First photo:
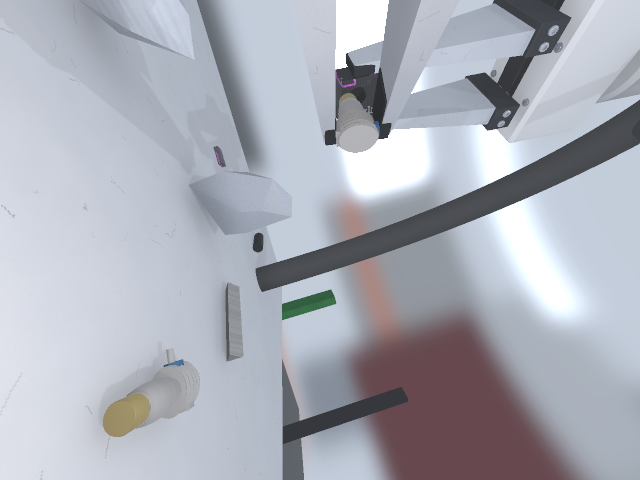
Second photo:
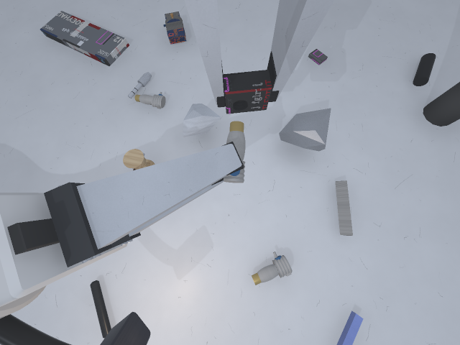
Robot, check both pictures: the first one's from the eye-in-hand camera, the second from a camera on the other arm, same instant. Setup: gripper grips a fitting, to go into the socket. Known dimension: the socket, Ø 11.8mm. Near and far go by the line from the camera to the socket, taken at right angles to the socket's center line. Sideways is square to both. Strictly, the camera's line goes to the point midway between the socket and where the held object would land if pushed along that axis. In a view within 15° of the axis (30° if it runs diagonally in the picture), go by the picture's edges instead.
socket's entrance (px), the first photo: (357, 96)
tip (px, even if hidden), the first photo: (347, 102)
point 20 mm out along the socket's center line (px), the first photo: (368, 114)
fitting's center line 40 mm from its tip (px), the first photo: (357, 135)
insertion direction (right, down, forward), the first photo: [-0.25, -0.81, 0.53]
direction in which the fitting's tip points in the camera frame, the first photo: [-0.05, -0.75, 0.66]
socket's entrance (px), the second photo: (240, 105)
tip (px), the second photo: (237, 123)
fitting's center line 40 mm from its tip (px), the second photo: (234, 175)
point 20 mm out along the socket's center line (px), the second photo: (243, 129)
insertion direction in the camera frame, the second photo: [-0.10, -0.95, 0.30]
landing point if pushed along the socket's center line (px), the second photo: (235, 113)
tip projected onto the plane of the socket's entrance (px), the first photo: (343, 94)
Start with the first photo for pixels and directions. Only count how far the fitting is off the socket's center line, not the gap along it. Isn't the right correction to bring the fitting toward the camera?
No
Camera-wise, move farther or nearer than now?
Farther
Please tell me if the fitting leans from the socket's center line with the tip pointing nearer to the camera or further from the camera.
further
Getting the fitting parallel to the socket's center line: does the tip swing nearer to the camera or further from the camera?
nearer
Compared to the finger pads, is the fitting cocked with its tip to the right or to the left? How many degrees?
0 degrees
